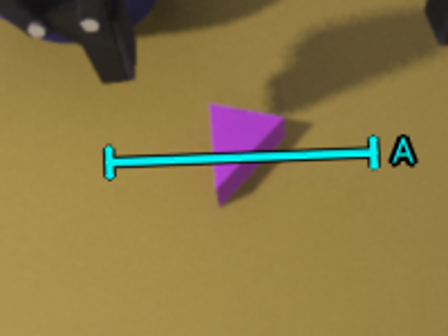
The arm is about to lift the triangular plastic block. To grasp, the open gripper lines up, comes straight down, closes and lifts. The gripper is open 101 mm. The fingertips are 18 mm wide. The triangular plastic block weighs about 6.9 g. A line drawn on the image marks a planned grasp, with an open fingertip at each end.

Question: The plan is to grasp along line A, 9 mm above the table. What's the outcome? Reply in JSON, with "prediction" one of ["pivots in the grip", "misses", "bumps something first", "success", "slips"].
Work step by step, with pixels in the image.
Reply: Open fingertips: [109, 162] and [373, 152]
Way in: clear.
The fingers overlap it by 4 mm from their tips.
Width at the pads: 22 mm
Once gripped, the pads press on it about 20° from head-on.
Weight: about 6.9 g
Center of mass: [237, 145], 7 mm horizontally from the middle of where it's gripped
The pads can hold that.
Answer: {"prediction": "success"}
